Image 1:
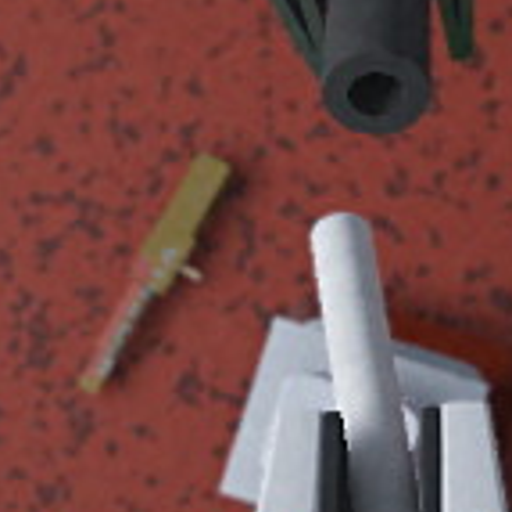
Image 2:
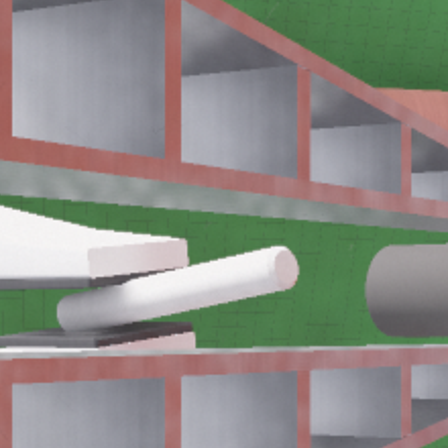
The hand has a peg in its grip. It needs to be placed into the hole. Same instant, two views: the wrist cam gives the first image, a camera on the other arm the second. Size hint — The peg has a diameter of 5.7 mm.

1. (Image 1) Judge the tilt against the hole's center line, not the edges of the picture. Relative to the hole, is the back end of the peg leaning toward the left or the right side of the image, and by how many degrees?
Toward the right side, 9 degrees
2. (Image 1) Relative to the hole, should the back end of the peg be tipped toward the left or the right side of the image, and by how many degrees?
Toward the left side, 9 degrees
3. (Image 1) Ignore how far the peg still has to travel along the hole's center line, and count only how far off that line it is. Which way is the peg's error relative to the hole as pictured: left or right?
Left
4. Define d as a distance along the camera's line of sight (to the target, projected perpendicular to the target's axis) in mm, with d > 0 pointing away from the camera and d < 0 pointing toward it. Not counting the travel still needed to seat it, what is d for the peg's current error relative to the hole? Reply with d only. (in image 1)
1.7
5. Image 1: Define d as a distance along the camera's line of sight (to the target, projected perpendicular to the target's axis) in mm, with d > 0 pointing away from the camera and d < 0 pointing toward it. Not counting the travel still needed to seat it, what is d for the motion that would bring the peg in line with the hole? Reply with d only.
-1.7
